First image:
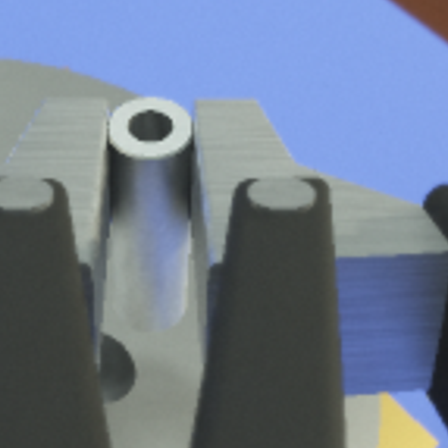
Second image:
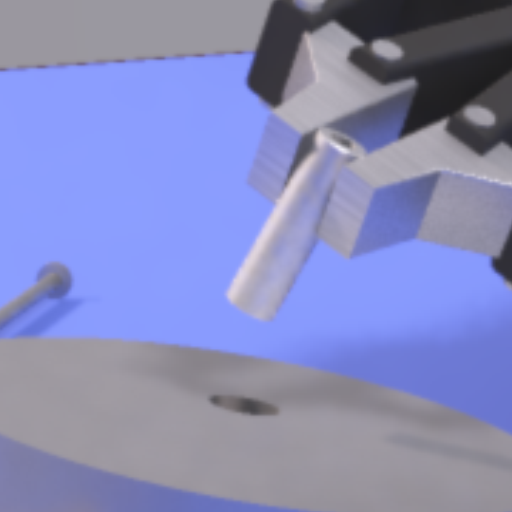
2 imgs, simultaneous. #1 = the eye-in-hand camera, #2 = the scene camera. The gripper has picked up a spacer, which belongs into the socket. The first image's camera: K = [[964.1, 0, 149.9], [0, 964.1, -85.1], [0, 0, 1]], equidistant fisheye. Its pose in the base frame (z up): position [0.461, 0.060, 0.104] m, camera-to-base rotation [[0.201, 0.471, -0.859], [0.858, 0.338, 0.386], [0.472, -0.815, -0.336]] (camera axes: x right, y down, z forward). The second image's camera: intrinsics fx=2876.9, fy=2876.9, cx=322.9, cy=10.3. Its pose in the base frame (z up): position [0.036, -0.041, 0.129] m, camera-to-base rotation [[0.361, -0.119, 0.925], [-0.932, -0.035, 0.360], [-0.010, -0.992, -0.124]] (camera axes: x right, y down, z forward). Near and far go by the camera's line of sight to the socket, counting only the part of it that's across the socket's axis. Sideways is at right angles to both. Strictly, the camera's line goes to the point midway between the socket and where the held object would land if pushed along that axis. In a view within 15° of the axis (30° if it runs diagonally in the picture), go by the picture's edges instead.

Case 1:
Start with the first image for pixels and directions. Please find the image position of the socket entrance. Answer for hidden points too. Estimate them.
(94, 365)
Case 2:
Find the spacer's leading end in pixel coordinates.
(150, 303)
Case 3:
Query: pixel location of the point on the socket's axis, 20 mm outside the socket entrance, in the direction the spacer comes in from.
(155, 269)
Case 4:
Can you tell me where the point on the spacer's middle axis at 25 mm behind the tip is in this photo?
(150, 143)
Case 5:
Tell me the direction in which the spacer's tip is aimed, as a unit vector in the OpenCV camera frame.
[0.00, 0.84, 0.54]
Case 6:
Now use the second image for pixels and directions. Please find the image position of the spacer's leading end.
(250, 305)
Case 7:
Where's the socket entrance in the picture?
(244, 405)
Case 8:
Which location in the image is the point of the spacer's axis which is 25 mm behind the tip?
(336, 154)
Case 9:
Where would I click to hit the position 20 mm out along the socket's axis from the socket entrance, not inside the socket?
(269, 265)
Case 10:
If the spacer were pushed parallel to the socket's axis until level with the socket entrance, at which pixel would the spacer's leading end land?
(232, 402)
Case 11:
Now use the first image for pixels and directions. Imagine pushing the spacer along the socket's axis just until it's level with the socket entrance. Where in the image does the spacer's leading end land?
(108, 366)
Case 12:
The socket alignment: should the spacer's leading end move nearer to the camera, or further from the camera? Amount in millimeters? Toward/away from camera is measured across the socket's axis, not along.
Nearer, 1.0 mm
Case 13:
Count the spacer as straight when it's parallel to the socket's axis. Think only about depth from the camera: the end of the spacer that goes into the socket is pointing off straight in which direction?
Away from the camera
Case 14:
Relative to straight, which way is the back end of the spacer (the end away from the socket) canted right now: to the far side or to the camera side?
Camera side
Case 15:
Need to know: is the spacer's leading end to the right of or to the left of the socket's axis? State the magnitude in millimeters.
Right, 1.4 mm
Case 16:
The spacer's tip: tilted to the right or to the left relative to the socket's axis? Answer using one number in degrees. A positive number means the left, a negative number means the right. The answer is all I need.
-18
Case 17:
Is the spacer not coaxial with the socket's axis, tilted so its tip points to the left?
No
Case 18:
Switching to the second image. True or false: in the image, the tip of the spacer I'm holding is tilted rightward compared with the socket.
False
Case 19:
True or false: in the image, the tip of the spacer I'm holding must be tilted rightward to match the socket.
True
